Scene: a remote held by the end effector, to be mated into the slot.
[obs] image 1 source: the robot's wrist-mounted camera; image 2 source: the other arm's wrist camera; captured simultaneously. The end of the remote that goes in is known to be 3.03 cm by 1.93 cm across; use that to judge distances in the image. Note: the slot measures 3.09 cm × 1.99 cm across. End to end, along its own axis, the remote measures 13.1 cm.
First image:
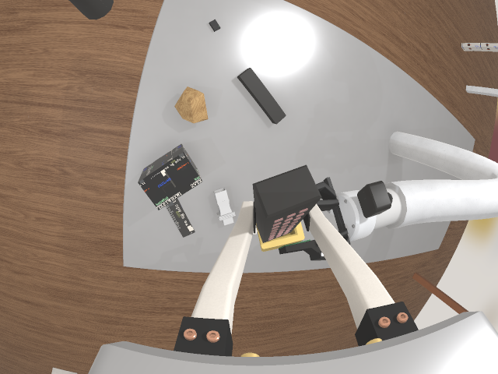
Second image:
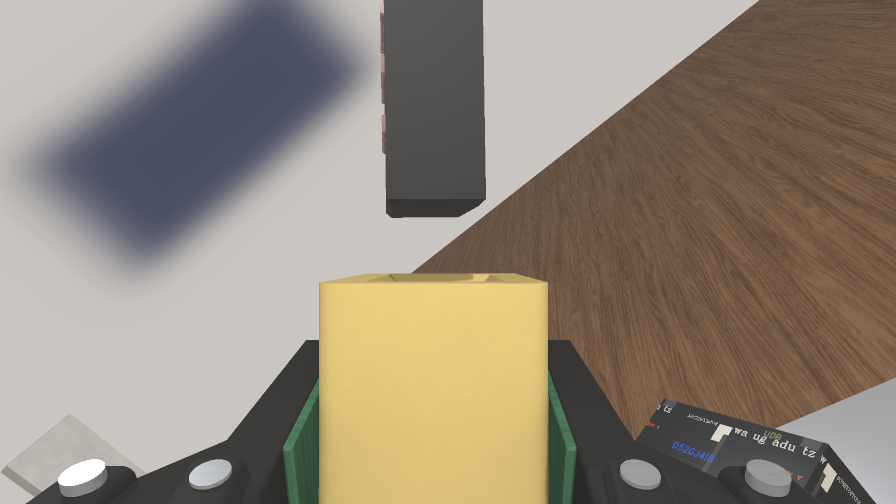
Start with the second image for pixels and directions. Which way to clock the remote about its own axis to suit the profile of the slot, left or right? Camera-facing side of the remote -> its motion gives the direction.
left
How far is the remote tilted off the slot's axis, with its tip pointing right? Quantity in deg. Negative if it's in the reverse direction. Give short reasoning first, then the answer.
Tip at x=430, y=212
30 mm back along its center line: x=428, y=78
If it were straight, that would be at x=430, y=78
The difference has a component of 2.1 px left
At about 4.47 px/mm, that's 2.1 / 4.47 = 0.5 mm
Its tail end leans asin(0.5 / 30) = 1° that way, so its tip points right
Answer: 1
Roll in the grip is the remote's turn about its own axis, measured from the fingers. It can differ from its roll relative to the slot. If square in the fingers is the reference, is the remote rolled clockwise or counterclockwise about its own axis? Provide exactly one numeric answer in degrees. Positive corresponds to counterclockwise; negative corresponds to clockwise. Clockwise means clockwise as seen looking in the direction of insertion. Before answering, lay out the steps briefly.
Across its tip, its midline runs from x=392, y=212 to x=467, y=212
Square in the fingers, that would run from x=394, y=213 to x=467, y=211
So it's rolled about 19° counterclockwise
Answer: 19
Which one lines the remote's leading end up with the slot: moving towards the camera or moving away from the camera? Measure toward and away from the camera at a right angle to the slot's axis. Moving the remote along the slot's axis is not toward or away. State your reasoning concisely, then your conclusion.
Tip at x=430, y=212, slot at x=438, y=277
Gap along the axis ≈ 14.1 mm
Pushed straight in, it lands at x=430, y=275
Its miss has a component of 1.5 px away from the camera
Scale that way ≈ 0.18 px/mm
Offset = 1.5 / 0.18 = 8.3 mm
Answer: towards
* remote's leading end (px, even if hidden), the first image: x=273, y=229
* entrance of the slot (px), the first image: x=279, y=228
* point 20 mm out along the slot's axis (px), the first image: x=281, y=224
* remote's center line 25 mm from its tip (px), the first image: x=274, y=225
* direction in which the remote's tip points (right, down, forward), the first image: [0.04, 0.36, 0.93]
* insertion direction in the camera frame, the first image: [0.04, 0.37, 0.93]
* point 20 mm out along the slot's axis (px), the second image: x=438, y=180
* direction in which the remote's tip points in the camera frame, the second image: [0.02, 1.00, -0.01]
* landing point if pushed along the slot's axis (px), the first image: x=272, y=231
